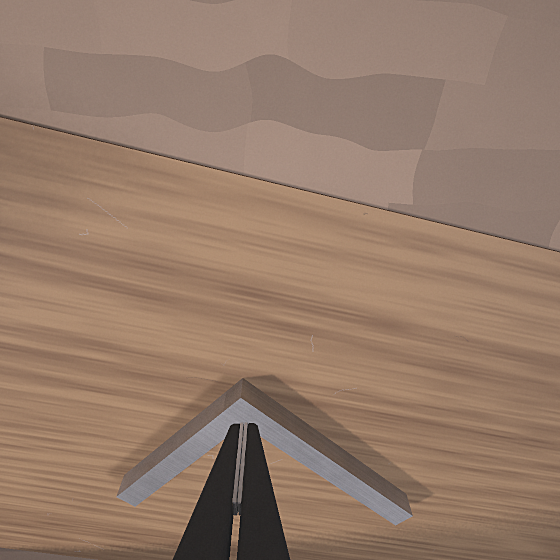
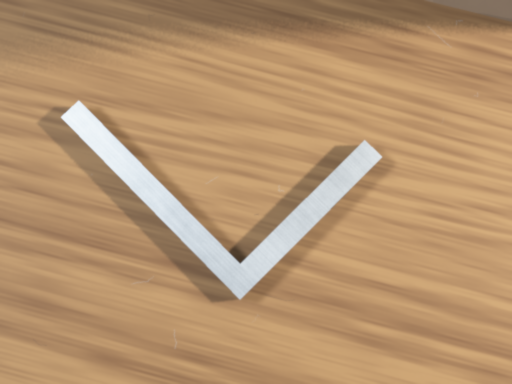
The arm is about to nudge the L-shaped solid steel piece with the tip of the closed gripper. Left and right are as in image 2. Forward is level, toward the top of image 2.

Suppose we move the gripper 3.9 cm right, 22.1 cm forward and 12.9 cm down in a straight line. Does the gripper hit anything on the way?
Yes
